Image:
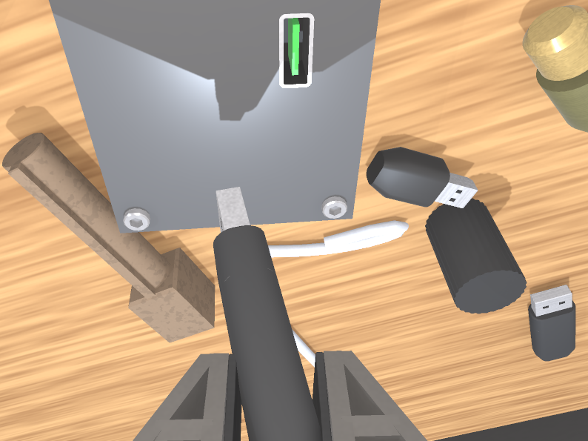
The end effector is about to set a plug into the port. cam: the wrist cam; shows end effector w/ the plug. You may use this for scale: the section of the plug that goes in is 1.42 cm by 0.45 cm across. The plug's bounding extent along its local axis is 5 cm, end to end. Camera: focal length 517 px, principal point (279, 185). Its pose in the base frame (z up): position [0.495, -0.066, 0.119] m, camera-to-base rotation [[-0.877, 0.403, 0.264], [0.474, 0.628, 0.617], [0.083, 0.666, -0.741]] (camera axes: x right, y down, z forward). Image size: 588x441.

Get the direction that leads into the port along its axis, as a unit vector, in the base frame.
[0.00, 0.00, -1.00]

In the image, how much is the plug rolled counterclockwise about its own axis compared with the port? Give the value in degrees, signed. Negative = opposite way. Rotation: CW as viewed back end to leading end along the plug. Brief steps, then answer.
Across its leading end, its midline runs from (218, 215) to (241, 210)
Matched to the port, that would run from (218, 215) to (241, 210)
So it's rolled about 0°
Answer: 0

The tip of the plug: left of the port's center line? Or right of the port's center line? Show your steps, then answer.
Leading end at (229, 212), port at (296, 52)
Gap along the axis ≈ 25.7 mm
Pushed straight in, it lands at (228, 134)
Its miss has a component of 75.1 px left
Scale that way ≈ 4.58 px/mm
Offset = 75.1 / 4.58 = 16.4 mm
Answer: Left

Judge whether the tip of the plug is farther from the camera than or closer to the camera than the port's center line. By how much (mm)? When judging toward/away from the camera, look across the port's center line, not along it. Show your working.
Leading end at (229, 212), port at (296, 52)
Gap along the axis ≈ 25.7 mm
Pushed straight in, it lands at (228, 134)
Its miss has a component of 74.5 px farther from the camera
Scale that way ≈ 3.95 px/mm
Offset = 74.5 / 3.95 = 18.9 mm
Answer: Farther, 18.9 mm

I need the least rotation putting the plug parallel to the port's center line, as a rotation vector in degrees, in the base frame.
[8, 6, 0]

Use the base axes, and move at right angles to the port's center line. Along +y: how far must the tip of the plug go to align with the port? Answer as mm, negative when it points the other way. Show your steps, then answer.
Move right ≈ 16.4 mm, along [-0.91, 0.42, 0.00]
Move farther from the camera ≈ -18.9 mm, along [0.42, 0.91, 0.00]
y: 16.4 × 0.42 + -18.9 × 0.91 = -10.3 mm
Answer: -10.3

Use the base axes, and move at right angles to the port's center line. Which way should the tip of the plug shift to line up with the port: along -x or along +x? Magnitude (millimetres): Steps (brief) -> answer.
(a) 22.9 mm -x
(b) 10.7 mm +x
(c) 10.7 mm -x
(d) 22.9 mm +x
Move right ≈ 16.4 mm, along [-0.91, 0.42, 0.00]
Move farther from the camera ≈ -18.9 mm, along [0.42, 0.91, 0.00]
x: 16.4 × -0.91 + -18.9 × 0.42 = -22.9 mm
Answer: a

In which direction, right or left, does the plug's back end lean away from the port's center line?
Right

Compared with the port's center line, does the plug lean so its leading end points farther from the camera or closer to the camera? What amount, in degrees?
Closer, 5°

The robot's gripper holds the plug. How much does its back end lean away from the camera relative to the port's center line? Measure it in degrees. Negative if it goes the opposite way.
5

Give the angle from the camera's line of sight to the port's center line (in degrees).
28°

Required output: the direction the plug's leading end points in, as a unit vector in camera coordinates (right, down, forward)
[-0.24, -0.70, 0.67]

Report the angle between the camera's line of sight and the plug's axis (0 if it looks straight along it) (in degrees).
49°
